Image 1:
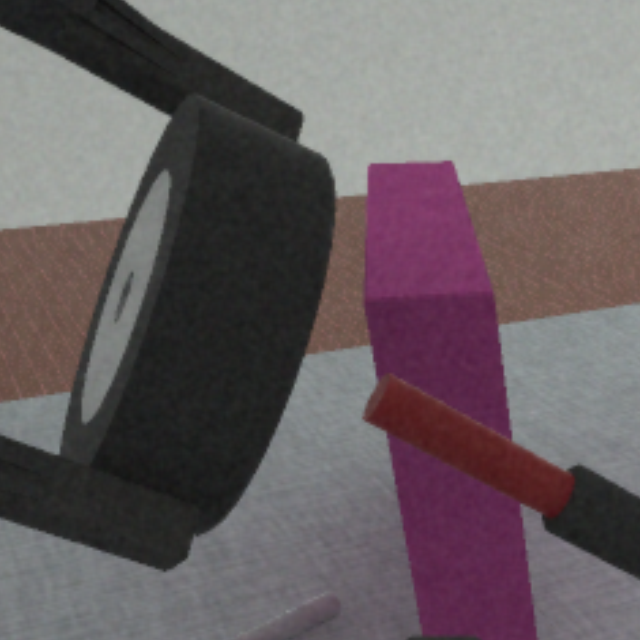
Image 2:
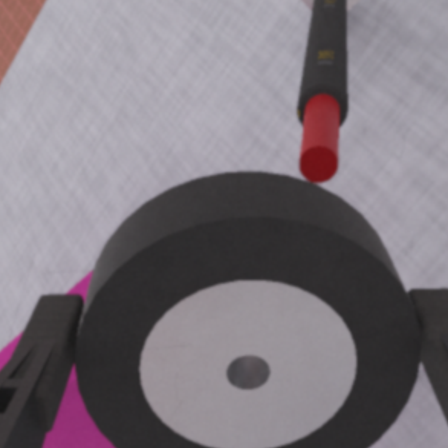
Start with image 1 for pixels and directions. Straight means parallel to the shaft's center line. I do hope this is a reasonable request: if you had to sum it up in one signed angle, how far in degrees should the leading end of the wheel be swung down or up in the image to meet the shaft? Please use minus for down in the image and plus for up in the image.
-8°
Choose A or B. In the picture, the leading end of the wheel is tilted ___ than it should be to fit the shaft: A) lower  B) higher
B
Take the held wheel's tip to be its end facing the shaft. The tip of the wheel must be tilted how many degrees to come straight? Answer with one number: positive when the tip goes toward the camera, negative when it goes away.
+6°
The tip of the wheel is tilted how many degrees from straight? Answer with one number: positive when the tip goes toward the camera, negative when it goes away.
-6°
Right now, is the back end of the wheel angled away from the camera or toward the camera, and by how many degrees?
Toward the camera, 6 degrees
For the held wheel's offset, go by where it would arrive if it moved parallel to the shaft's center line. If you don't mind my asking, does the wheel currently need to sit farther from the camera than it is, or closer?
closer
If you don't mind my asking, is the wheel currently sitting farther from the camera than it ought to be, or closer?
farther
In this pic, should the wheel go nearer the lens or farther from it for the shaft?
Nearer
